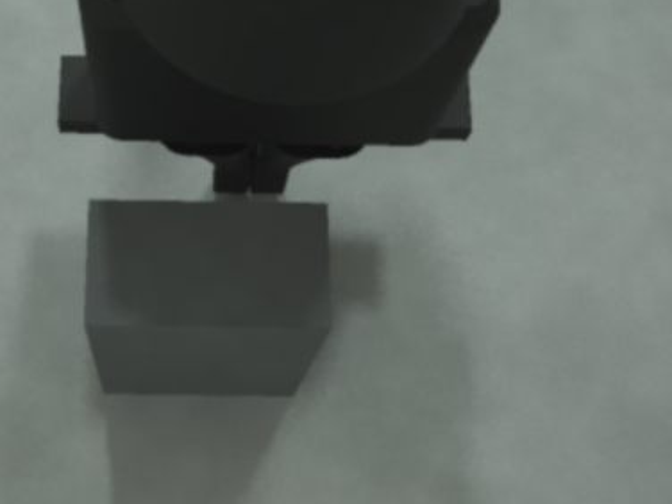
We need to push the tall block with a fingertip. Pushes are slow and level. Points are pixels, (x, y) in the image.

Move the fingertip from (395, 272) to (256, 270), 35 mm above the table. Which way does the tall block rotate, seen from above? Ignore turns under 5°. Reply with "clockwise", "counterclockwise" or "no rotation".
counterclockwise
